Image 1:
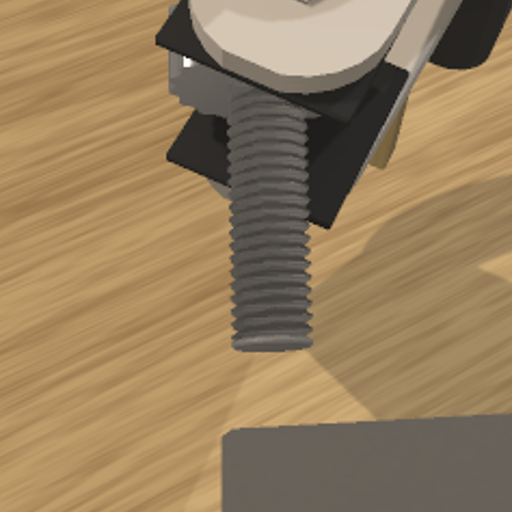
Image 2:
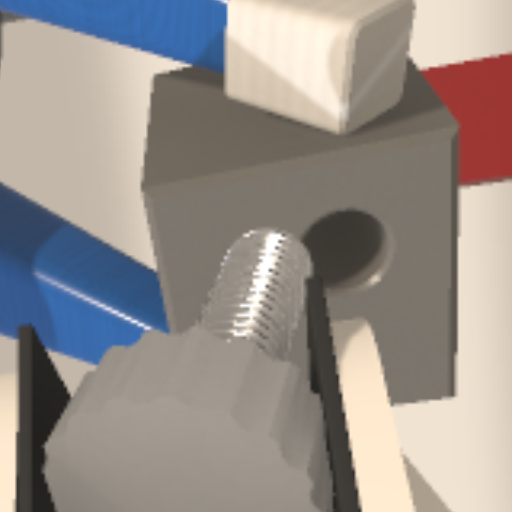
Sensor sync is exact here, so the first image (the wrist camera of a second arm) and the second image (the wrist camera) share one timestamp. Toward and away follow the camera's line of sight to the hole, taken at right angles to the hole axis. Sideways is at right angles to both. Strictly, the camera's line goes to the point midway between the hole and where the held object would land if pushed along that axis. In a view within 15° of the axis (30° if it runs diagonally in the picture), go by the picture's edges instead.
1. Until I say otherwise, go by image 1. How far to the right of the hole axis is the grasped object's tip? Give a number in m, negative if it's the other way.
-0.0048
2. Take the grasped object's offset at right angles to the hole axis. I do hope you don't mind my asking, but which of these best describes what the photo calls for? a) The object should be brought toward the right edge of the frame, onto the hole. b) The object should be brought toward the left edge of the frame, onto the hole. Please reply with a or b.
a
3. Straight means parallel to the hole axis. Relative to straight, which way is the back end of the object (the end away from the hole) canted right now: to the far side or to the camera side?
Camera side
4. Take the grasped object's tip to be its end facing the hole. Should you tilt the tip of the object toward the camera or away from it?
toward
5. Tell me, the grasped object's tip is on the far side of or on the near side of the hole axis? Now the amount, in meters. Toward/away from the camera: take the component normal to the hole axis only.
0.0082 m to the near side
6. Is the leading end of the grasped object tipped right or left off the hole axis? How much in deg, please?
2° left
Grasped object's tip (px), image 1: (272,347)
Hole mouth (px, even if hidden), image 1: (330,479)
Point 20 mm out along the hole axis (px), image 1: (317,294)
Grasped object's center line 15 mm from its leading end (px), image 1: (269,195)
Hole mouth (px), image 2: (344,253)
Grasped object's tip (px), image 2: (269,266)
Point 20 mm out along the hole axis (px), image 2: (376,355)
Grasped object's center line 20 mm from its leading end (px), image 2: (220,394)
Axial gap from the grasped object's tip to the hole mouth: 0.0110 m
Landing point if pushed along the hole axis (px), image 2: (261,217)
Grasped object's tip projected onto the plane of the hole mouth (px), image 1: (277,461)
